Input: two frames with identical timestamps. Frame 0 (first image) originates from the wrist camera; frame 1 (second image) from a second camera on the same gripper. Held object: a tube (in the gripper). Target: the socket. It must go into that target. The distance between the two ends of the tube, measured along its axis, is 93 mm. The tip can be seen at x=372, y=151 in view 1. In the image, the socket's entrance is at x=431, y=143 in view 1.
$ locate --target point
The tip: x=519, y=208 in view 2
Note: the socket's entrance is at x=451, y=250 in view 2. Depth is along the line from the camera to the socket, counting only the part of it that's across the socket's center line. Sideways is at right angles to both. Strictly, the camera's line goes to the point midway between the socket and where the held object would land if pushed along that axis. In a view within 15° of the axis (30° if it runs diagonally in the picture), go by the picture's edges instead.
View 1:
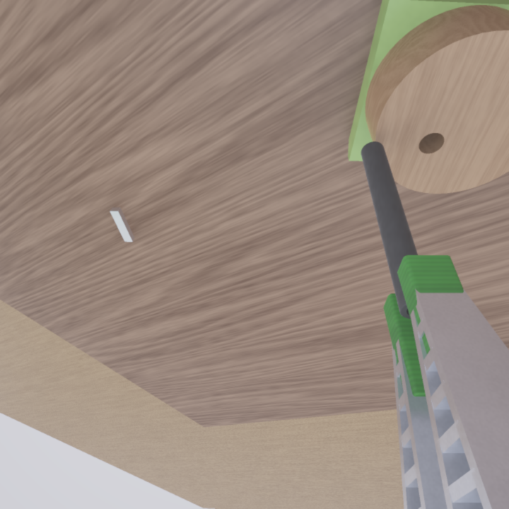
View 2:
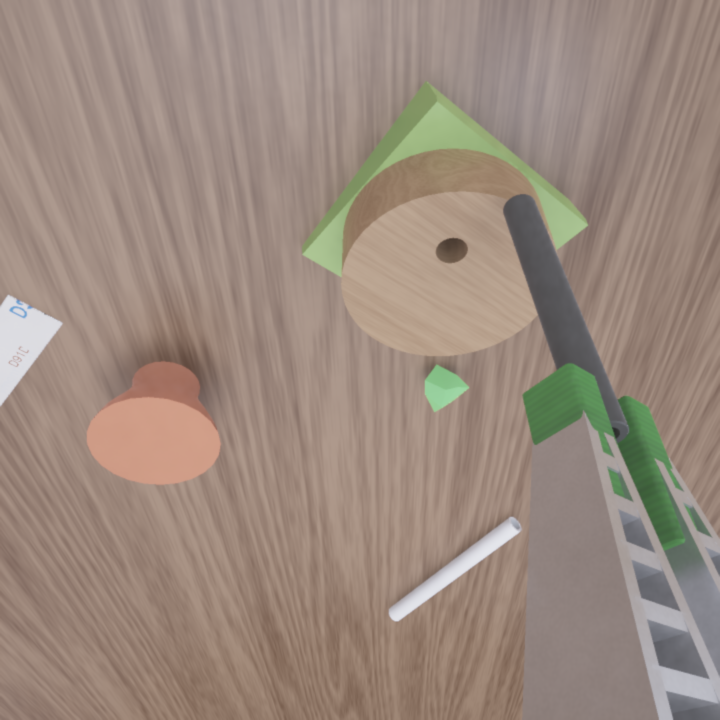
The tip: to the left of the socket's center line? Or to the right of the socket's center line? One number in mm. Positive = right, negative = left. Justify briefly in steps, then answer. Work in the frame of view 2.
Tip at x=519, y=208, socket at x=451, y=250
Gap along the axis ≈ 8.5 mm
Pushed straight in, it lands at x=515, y=193
Its miss has a component of 74.0 px right
Scale that way ≈ 2.86 px/mm
Offset = 74.0 / 2.86 = 25.9 mm
So: +25.9
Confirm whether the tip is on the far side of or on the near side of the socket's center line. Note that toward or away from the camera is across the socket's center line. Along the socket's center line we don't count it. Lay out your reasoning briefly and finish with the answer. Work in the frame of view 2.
View 2: tip at x=519, y=208, socket at x=451, y=250
View 1: tip at x=372, y=151, socket at x=431, y=143
Let g be the gap along the axis, d the offset away from view 2's camera, and s the offset to the right in view 2
s ≈ 25.9 mm
In view 2 it looks -9.8 mm out along the axis: 0.63 g + 0.77 d - 0.07 s = -9.8
In view 1 it looks -9.6 mm out along the axis: 0.64 g - 0.23 d - 0.73 s = -9.6
Solving: g = 8.4 mm, d = -17.2 mm
So: Near side
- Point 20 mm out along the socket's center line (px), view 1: x=443, y=168
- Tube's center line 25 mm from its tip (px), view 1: x=381, y=183
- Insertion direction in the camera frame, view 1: [0.00, -0.75, 0.66]
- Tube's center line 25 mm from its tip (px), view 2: x=536, y=254
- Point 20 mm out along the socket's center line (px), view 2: x=457, y=286
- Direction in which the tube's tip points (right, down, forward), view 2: [-0.04, -0.74, 0.67]
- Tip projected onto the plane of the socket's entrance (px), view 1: x=369, y=141
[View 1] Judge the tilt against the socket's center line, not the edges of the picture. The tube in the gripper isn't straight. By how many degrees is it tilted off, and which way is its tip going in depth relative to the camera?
2°, tip away from the camera
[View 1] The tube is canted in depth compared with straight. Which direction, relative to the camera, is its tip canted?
Away from the camera
